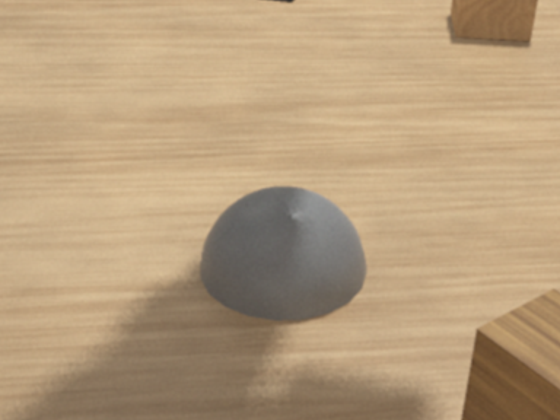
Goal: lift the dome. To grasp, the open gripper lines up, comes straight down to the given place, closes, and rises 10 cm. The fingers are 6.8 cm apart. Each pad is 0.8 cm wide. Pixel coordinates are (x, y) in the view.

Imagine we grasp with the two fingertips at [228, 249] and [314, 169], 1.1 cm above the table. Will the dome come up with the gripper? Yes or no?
No
